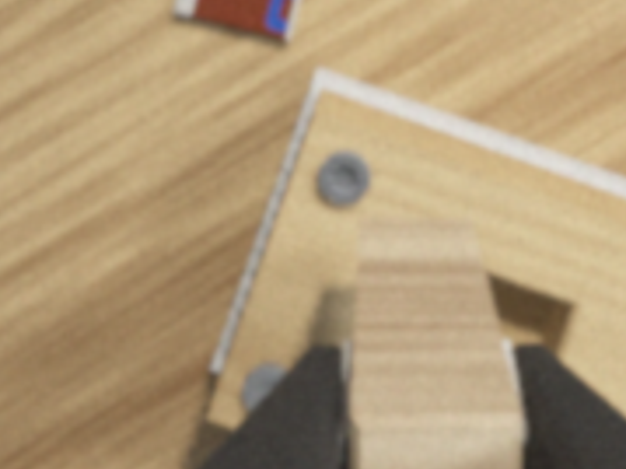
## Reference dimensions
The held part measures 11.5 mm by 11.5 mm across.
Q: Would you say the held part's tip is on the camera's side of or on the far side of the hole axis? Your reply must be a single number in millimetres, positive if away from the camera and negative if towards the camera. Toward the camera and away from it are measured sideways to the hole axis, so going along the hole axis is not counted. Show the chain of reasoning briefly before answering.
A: Tip at [415, 274], hole at [505, 342]
Gap along the axis ≈ 14.4 mm
Pushed straight in, it lands at [412, 233]
Its miss has a component of 124.1 px towards the camera
Scale that way ≈ 9.09 px/mm
Offset = 124.1 / 9.09 = 13.7 mm
Answer: -13.7
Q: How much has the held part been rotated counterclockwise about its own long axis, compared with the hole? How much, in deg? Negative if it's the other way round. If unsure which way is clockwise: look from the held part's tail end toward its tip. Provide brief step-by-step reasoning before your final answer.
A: Across its tip, its midline runs from [365, 275] to [465, 274]
Matched to the hole, that would run from [368, 257] to [462, 291]
So it's rolled about 20° counterclockwise
Answer: 20
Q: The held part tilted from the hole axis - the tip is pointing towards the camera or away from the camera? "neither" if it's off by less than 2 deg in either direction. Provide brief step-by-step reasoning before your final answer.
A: If it were straight, the held part would be seen about 18° from end-on
It's seen about 18° from end-on
Its tail end leans 18 - 18 = 0°
Answer: neither
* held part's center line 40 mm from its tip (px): [431, 453]
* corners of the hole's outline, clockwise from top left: [472, 270], [575, 307], [539, 414], [435, 376]
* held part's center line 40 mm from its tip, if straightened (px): [431, 453]
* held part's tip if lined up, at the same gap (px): [519, 394]
